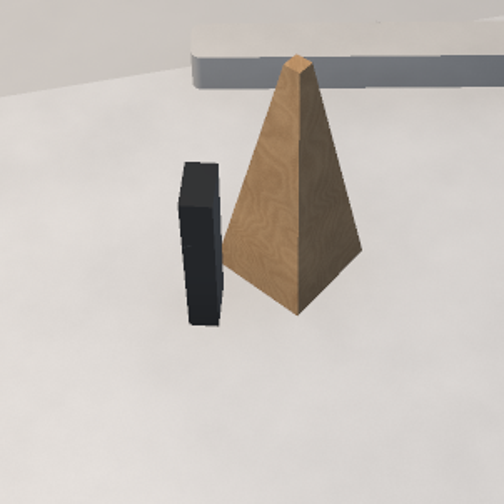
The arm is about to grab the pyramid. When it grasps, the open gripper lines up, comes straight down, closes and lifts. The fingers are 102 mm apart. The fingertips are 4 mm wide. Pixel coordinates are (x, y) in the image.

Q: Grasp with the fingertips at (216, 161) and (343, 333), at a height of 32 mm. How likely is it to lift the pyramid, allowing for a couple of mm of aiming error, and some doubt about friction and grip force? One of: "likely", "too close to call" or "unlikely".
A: unlikely
